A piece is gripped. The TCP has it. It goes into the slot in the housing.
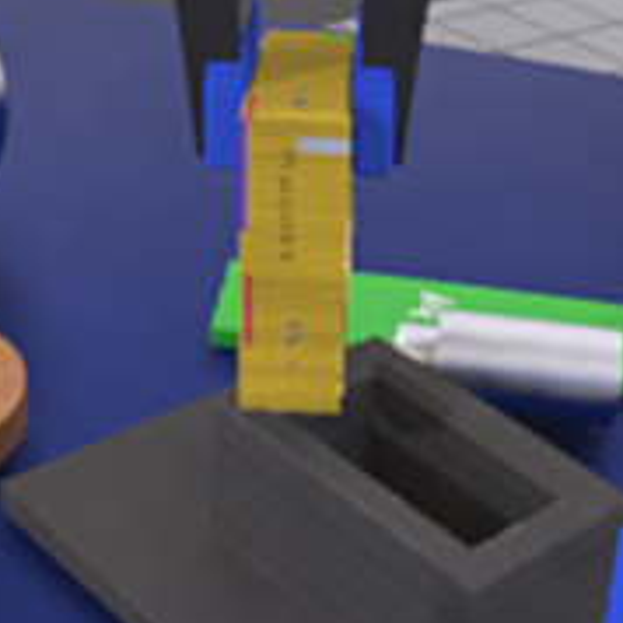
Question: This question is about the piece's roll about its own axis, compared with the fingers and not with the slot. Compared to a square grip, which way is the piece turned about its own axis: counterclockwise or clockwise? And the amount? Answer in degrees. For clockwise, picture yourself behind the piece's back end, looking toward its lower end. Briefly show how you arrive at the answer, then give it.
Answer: Across its lower end, its midline runs from [256, 351] to [338, 355]
Square in the fingers, that would run from [256, 351] to [338, 355]
So it's rolled about 0°
So: 0°
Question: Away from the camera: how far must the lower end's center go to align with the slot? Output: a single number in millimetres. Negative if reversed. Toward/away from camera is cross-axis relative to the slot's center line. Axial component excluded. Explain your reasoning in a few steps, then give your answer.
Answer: Lower end at [297, 353], slot at [420, 446]
Gap along the axis ≈ 6.1 mm
Pushed straight in, it lands at [294, 391]
Its miss has a component of 40.8 px away from the camera
Scale that way ≈ 4.34 px/mm
Offset = 40.8 / 4.34 = 9.4 mm
So: -9.4
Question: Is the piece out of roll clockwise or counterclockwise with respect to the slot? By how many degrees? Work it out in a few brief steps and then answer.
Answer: Across its lower end, its midline runs from [256, 351] to [338, 355]
Matched to the slot, that would run from [266, 366] to [327, 340]
So it's rolled about 45° clockwise
So: clockwise, 45°
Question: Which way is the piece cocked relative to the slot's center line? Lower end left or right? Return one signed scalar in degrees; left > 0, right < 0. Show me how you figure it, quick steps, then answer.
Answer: Lower end at [297, 353]
30 mm back along its center line: [302, 140]
If it were straight, that would be at [313, 144]
The difference has a component of 11.5 px left
At about 8.29 px/mm, that's 11.5 / 8.29 = 1.4 mm
Its back end leans asin(1.4 / 30) = 3° that way, so its lower end points right
So: -3
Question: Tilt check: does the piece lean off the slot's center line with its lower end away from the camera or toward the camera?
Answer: toward
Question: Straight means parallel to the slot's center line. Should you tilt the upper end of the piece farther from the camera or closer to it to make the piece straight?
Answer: closer
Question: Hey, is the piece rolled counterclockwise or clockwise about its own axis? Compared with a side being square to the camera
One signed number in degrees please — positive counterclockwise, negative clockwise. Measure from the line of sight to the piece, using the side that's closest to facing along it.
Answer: -3
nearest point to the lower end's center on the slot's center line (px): [426, 407]
